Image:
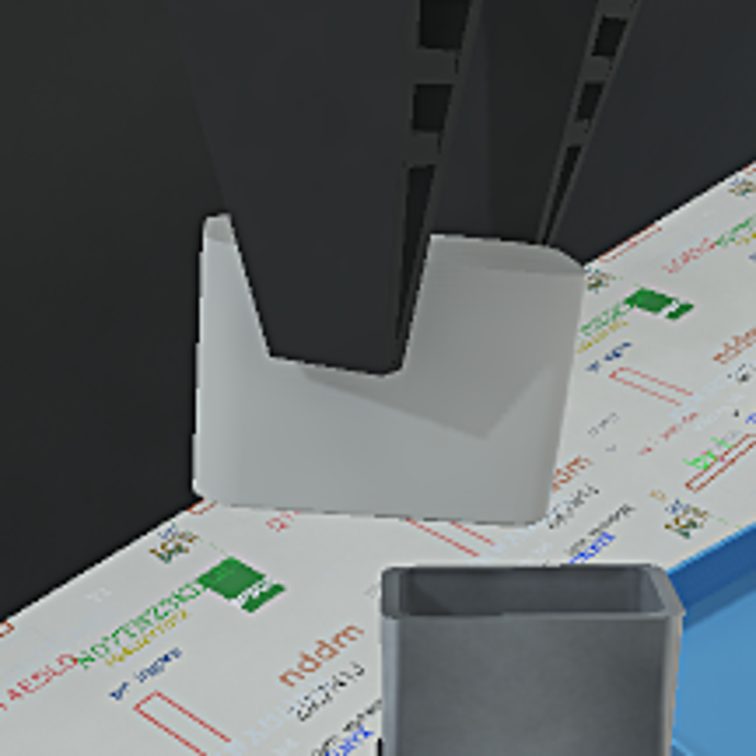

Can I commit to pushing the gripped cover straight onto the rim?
Not yet. Swing the gripped cover's tail end 7° left, pivoting on its leading end. Turn it 6° clockwise, as seen from its tail end. Move the gripped cover 12.5 mm right and 2.1 mm towards the camera. Then slide it straight on.
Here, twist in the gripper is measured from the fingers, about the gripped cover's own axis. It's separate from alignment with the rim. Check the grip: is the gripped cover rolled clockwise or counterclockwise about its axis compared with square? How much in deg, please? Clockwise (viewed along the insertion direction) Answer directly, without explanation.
30° counterclockwise
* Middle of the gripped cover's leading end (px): (368,486)
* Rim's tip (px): (526,590)
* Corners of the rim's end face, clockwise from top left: (381,566), (661,563), (688,616), (379,619)
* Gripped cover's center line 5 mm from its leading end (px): (374,422)
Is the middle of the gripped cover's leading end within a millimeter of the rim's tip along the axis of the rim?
No
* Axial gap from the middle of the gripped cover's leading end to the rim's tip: 7.8 mm
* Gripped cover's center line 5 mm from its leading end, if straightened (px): (366,422)
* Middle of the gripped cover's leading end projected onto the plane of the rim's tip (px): (370,580)
